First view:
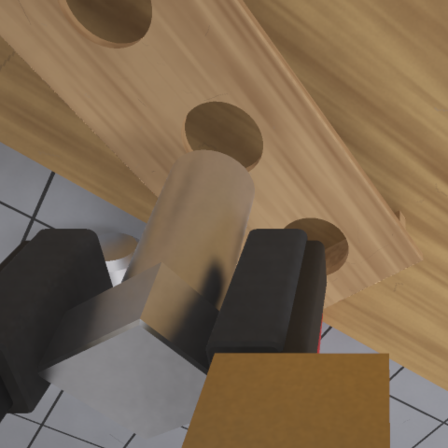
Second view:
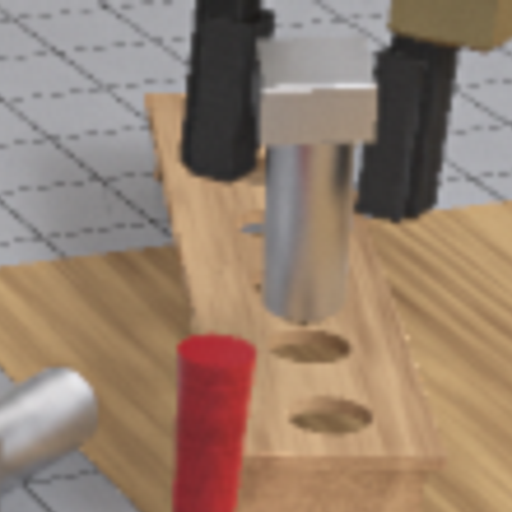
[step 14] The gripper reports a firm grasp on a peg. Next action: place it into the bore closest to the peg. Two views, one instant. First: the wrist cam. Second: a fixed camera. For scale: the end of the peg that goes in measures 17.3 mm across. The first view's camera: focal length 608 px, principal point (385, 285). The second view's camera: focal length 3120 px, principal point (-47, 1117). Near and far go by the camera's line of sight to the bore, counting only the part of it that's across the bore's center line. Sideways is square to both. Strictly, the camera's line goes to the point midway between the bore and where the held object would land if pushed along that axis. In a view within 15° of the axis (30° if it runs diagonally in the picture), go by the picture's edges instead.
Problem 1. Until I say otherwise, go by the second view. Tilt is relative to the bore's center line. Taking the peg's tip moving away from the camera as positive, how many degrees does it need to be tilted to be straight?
-6°
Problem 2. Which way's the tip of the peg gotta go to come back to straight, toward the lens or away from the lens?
Toward
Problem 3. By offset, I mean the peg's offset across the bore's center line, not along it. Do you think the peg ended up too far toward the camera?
Yes
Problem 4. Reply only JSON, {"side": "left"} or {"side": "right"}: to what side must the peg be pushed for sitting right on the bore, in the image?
{"side": "right"}
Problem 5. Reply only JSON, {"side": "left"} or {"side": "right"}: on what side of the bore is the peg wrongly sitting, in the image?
{"side": "left"}
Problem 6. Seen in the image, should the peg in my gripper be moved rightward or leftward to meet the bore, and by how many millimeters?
Rightward, 2 mm
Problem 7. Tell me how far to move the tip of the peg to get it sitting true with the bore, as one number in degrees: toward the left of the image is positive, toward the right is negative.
3°
